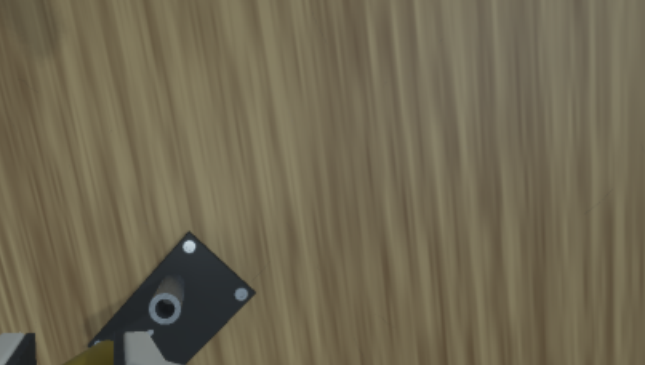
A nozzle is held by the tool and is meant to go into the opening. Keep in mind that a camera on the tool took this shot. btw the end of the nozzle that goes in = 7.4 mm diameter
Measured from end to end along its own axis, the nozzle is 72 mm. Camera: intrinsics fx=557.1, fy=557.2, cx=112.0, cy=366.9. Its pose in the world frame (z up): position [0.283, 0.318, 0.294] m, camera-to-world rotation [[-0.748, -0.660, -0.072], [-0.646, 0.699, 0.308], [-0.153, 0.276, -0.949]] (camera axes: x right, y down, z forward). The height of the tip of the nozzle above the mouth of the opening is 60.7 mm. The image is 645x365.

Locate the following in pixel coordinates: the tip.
(151, 331)

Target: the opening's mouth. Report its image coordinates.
(164, 308)

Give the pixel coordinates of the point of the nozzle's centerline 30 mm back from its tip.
(118, 355)

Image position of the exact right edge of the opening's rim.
(174, 309)

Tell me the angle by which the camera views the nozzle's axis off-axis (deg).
20.5°

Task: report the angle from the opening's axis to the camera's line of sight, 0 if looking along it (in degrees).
10.7°

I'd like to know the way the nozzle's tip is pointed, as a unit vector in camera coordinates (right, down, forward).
[0.35, -0.26, 0.90]

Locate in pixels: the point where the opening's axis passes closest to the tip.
(152, 343)

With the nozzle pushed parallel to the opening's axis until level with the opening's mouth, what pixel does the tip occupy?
(164, 299)

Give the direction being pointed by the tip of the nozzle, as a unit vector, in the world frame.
[-0.15, -0.13, -0.98]

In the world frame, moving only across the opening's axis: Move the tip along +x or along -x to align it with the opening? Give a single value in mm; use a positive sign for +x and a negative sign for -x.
-2.8

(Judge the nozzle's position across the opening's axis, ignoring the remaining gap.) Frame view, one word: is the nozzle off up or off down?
up

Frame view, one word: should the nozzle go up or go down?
down

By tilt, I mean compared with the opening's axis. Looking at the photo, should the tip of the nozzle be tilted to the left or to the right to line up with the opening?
To the left.

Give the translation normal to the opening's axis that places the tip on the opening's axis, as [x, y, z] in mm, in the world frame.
[-2.8, 2.7, 0.0]
